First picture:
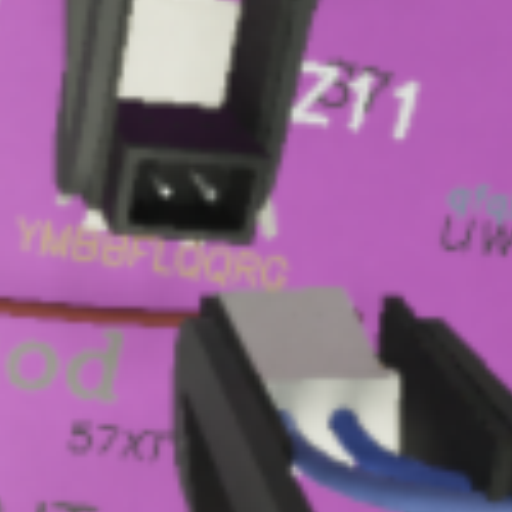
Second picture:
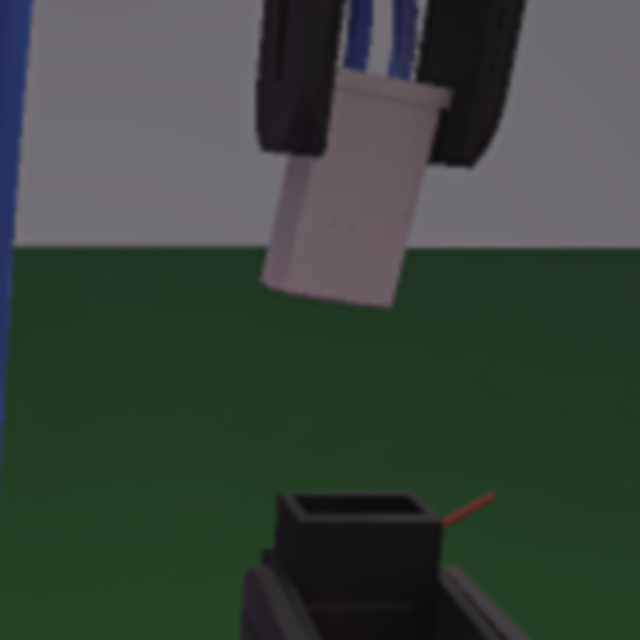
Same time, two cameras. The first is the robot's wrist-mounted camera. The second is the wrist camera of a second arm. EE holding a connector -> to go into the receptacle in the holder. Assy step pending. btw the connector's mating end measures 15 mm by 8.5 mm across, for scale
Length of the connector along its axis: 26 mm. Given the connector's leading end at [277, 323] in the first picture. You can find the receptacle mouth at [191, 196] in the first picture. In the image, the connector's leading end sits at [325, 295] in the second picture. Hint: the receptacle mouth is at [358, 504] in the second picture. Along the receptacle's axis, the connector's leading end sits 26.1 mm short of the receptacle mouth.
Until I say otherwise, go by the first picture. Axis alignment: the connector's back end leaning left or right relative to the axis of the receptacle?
Left

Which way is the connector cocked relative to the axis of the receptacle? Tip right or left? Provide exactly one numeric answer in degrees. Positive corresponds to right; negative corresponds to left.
9

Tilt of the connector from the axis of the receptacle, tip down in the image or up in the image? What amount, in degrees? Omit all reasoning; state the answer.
2° down

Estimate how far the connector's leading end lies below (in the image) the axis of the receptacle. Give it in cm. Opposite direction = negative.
0.6

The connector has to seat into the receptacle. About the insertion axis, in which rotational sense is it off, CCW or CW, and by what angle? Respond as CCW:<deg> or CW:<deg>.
CCW:10

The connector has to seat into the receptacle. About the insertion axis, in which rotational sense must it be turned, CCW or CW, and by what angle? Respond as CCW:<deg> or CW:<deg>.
CW:10

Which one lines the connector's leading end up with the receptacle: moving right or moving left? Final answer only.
Left

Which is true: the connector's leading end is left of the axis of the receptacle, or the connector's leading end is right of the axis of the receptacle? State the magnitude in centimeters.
0.4 cm right

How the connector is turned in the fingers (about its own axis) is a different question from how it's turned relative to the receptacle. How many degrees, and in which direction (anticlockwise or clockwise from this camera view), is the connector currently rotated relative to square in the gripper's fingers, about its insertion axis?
4°, anticlockwise

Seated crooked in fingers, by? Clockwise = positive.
-4°

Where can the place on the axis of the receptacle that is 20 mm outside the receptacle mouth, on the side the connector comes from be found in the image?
[232, 253]

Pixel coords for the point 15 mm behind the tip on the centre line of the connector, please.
[295, 375]

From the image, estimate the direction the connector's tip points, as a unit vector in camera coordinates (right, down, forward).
[0.08, -0.36, 0.93]

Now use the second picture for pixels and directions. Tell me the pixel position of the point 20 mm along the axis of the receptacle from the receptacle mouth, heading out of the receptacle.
[370, 350]

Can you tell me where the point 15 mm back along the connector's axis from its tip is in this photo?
[353, 174]

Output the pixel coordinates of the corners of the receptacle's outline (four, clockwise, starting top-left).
[291, 495], [406, 494], [427, 514], [306, 515]

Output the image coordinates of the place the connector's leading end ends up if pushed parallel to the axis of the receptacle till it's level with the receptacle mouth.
[312, 492]

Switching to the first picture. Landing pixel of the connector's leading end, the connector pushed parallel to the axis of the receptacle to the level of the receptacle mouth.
[219, 242]
